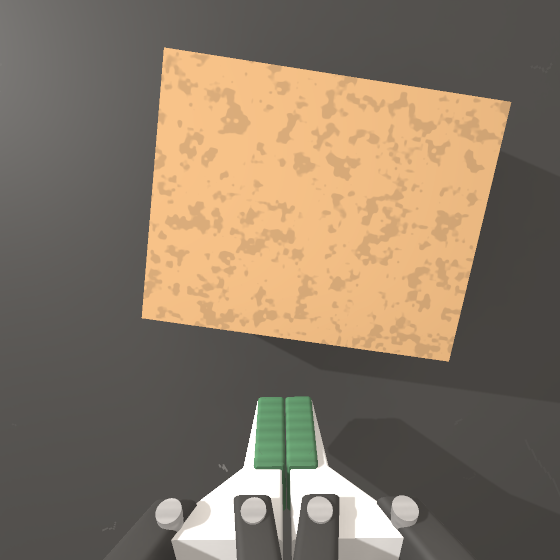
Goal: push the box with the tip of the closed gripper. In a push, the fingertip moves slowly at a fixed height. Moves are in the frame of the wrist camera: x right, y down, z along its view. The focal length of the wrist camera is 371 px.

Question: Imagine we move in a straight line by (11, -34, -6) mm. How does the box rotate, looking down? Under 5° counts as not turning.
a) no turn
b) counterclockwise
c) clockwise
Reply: b
